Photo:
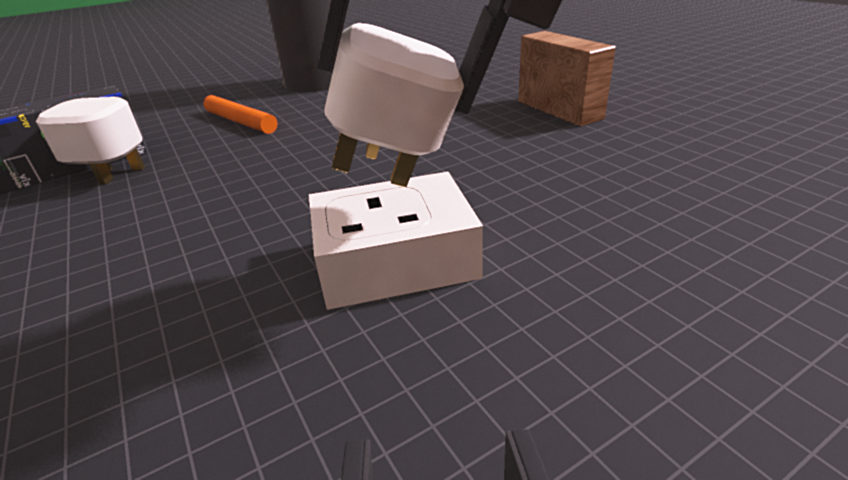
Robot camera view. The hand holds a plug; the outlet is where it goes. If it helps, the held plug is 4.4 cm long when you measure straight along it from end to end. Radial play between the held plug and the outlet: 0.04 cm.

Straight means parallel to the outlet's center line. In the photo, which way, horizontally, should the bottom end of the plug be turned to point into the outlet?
Right
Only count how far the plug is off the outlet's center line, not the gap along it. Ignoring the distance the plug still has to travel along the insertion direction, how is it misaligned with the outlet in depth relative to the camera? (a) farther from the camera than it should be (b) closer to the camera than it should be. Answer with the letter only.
a
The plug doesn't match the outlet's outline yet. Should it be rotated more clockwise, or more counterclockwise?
It should be rotated more counterclockwise.
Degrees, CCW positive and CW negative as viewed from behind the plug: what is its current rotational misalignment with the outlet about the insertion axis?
-9°
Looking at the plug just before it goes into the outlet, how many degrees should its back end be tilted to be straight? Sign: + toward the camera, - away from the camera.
-7°
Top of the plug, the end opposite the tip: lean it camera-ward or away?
Away
